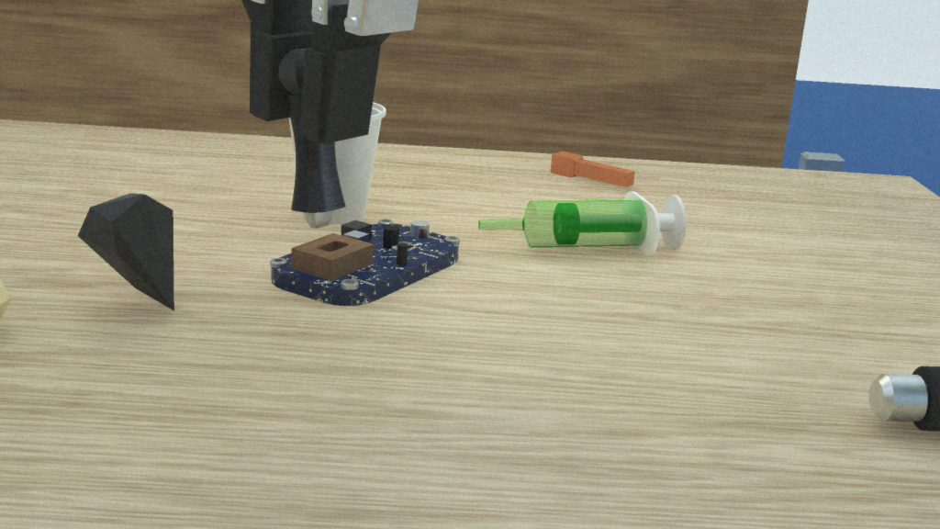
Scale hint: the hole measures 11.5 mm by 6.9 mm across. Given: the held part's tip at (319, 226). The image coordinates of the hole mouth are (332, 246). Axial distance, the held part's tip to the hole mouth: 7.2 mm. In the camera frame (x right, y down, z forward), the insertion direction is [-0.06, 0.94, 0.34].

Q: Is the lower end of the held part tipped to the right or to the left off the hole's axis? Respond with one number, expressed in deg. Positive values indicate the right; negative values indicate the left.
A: 4
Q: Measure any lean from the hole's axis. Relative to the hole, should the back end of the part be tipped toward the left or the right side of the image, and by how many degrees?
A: Toward the right side, 4 degrees
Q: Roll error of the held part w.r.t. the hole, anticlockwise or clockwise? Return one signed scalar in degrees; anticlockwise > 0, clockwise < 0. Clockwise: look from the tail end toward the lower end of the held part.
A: -2
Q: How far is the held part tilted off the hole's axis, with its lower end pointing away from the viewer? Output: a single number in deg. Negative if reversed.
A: -6
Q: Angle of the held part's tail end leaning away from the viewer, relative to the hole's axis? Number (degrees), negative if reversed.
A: 6
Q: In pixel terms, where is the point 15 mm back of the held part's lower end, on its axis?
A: (317, 185)
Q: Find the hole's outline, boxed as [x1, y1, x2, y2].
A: [317, 241, 348, 251]
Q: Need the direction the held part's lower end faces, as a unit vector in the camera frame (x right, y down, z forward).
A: [0.02, 0.97, 0.25]
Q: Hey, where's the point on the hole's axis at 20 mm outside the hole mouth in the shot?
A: (333, 193)
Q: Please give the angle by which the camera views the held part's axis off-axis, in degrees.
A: 78
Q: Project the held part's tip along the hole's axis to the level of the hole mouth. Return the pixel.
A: (319, 245)
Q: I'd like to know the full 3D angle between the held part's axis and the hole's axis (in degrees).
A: 7
